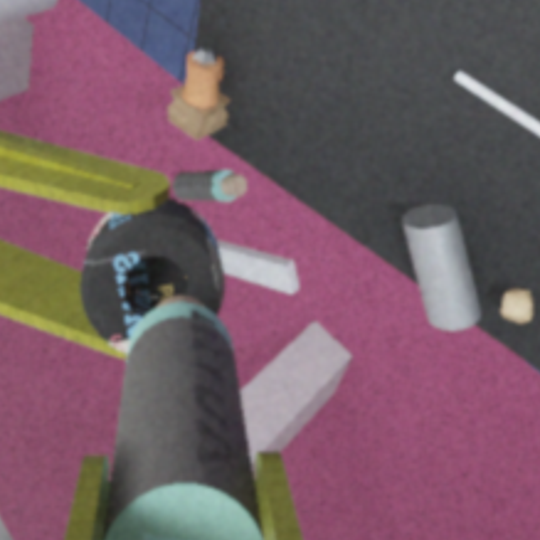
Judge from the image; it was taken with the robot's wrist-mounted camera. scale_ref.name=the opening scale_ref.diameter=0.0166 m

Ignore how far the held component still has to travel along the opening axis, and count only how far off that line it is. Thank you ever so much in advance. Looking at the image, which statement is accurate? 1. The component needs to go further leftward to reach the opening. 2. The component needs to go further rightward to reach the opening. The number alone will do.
1
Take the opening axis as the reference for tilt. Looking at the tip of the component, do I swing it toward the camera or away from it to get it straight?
Toward
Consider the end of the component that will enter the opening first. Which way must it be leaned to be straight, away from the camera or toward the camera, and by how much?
Toward the camera, 1.6°
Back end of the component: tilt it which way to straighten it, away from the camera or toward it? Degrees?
Away from the camera, 1.6°
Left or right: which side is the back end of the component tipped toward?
Left
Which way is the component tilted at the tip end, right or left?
Right
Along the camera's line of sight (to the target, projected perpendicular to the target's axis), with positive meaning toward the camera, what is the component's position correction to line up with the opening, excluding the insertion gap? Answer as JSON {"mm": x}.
{"mm": 5}
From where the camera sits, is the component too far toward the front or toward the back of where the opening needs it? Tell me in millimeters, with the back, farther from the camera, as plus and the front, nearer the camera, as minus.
+5 mm
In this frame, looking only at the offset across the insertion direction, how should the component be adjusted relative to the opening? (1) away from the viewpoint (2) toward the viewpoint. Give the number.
2
